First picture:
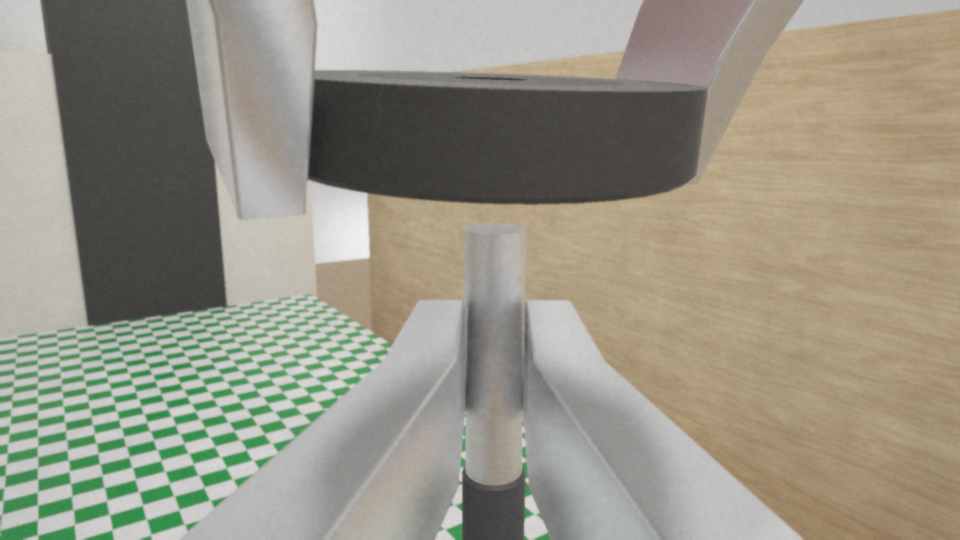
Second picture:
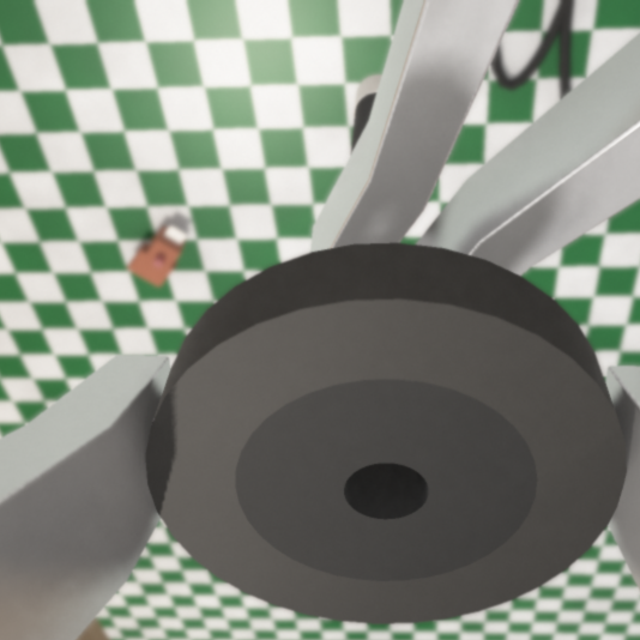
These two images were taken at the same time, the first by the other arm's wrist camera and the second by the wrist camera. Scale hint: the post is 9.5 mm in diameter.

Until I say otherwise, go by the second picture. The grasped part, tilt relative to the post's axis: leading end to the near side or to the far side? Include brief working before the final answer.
If it were straight, the grasped part would be seen about 49° from end-on
It's seen about 45° from end-on
Its back end leans 49 - 45 = 4° to the near side, so its leading end points to the far side
Answer: Far side

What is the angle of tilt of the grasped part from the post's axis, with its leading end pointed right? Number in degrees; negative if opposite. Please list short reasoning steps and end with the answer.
Leading end at x=386, y=424
10 mm back along its center line: x=386, y=483
If it were straight, that would be at x=385, y=487
The difference has a component of 1.0 px right
At about 8.2 px/mm, that's 1.0 / 8.2 = 0.1 mm
Its back end leans asin(0.1 / 10) = 1° that way, so its leading end points left
Answer: -1

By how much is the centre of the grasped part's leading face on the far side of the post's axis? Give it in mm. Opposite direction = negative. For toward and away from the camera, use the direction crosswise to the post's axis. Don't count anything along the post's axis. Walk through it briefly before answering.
The second picture: leading end at x=386, y=424, post at x=363, y=384
The first picture: leading end at x=488, y=161, post at x=495, y=228
Let g be the gap along the axis, d the offset away from the second picture's camera, and s the offset to the right in the second picture
s ≈ 3.4 mm
In the second picture it looks 5.1 mm out along the axis: 0.73 g + 0.69 d - 0.01 s = 5.1
In the first picture it looks 9.5 mm out along the axis: 0.98 g + 0.15 d - 0.09 s = 9.5
Solving: g = 10.6 mm, d = -3.8 mm
Answer: -3.8
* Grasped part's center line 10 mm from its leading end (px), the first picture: x=490, y=89
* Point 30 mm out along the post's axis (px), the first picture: x=496, y=21
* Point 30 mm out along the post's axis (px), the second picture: x=353, y=572
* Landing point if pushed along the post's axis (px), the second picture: x=387, y=367
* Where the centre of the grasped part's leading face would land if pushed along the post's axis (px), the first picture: x=488, y=234
